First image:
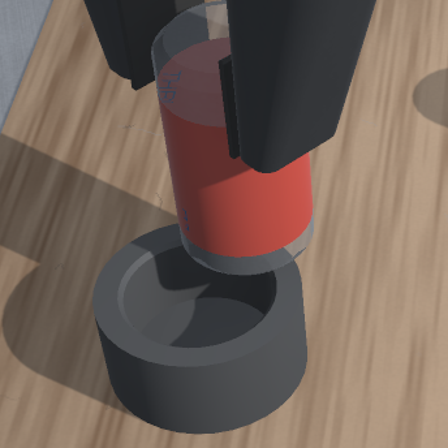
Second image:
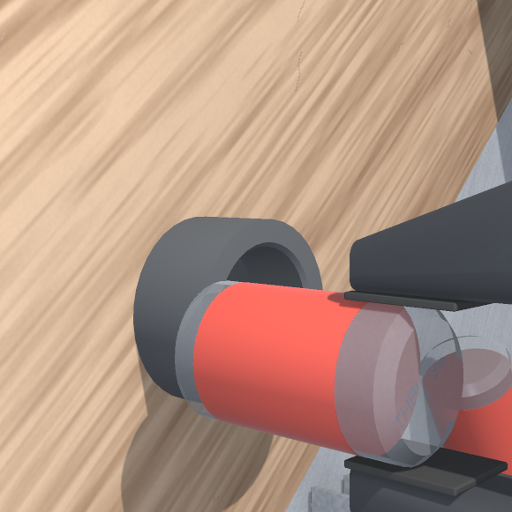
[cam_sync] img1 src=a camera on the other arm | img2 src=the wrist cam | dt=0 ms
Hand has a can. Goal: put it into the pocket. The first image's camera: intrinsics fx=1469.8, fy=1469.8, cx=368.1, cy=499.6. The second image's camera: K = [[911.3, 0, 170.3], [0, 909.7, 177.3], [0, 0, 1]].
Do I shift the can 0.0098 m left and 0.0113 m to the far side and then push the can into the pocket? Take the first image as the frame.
No. That move goes the wrong way. Move the can 0.0098 m left and 0.0113 m to the near side. Then guide it straight in.

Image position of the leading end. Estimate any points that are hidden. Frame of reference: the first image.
[248, 237]

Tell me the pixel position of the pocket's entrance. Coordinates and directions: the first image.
[197, 290]

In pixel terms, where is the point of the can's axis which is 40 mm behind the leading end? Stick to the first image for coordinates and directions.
[225, 36]

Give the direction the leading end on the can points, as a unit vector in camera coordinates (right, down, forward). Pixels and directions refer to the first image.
[0.02, 0.62, 0.79]

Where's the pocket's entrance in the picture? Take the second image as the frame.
[267, 316]

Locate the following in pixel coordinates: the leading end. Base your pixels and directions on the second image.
[213, 347]

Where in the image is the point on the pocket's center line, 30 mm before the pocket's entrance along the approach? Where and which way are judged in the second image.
[417, 336]

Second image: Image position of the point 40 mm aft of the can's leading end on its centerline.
[429, 385]

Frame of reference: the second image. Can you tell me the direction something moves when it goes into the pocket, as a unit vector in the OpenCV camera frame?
[-0.71, 0.00, 0.70]

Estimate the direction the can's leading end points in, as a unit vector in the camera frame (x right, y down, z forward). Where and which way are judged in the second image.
[-0.71, 0.00, 0.70]

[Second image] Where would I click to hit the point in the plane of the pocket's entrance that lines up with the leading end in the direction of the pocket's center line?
[213, 347]

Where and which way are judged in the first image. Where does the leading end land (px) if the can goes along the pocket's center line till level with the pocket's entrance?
[248, 238]
